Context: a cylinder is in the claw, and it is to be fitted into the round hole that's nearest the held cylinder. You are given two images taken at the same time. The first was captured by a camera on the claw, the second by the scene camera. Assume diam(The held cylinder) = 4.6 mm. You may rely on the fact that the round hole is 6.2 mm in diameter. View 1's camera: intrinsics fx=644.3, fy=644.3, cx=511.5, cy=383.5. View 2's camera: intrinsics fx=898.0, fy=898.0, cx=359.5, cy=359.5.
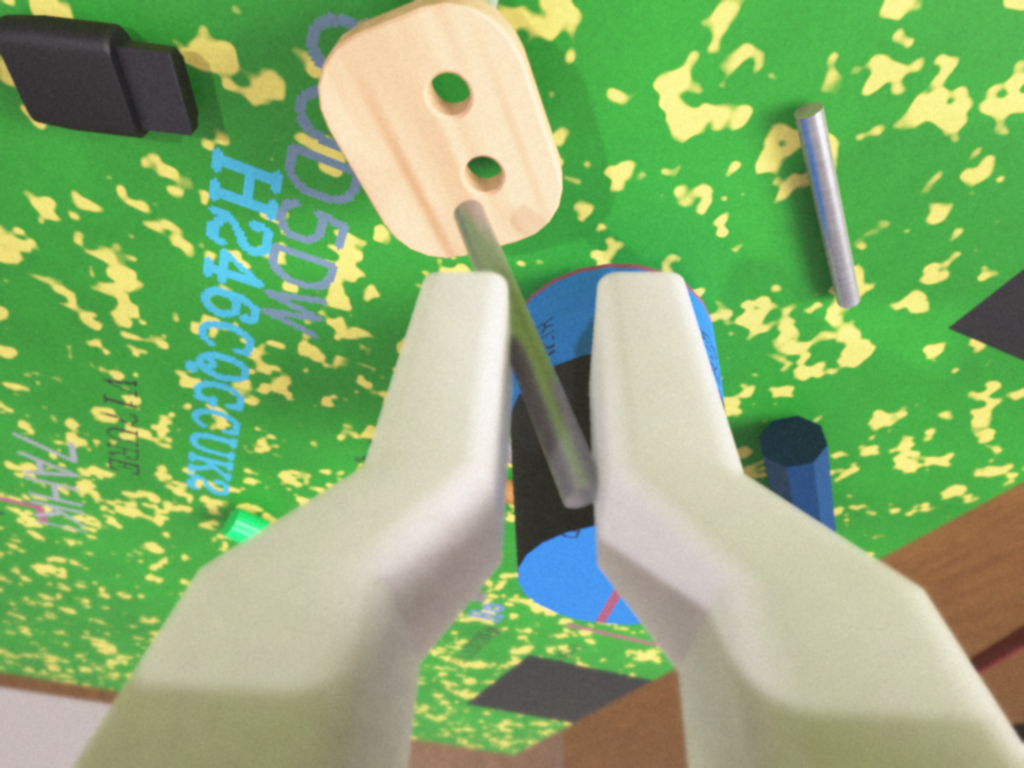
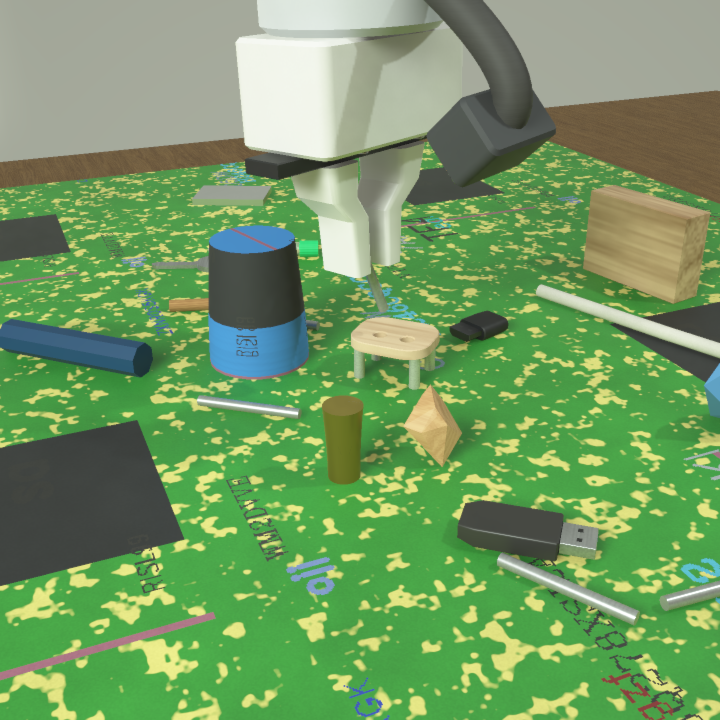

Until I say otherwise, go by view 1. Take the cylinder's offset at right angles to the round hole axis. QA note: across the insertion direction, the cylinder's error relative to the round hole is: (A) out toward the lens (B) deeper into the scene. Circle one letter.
A
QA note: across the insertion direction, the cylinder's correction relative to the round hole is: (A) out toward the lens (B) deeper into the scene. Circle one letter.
B
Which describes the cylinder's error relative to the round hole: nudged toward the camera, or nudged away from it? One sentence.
It's nudged toward the camera.
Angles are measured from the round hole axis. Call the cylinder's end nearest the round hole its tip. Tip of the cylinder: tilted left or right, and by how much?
Left by 21°
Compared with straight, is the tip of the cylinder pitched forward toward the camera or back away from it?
The tip is pitched forward toward the camera.
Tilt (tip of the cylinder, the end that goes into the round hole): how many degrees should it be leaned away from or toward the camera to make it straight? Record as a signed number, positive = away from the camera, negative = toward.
3°
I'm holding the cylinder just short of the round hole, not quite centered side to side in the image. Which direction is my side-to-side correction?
Rightward.
